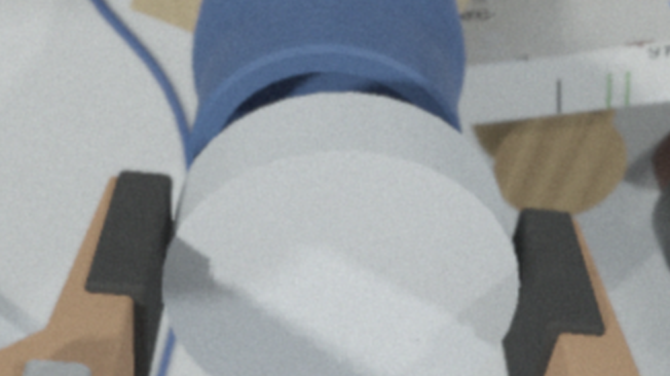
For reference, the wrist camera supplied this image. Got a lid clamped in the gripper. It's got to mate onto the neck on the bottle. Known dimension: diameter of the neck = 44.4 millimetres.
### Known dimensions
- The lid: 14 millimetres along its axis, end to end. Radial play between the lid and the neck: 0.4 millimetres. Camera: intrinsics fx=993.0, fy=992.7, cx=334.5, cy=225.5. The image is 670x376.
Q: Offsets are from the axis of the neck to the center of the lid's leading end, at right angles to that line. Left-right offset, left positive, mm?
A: -2.0 mm

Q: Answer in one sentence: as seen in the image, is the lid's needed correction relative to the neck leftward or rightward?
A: Its needed correction is leftward.
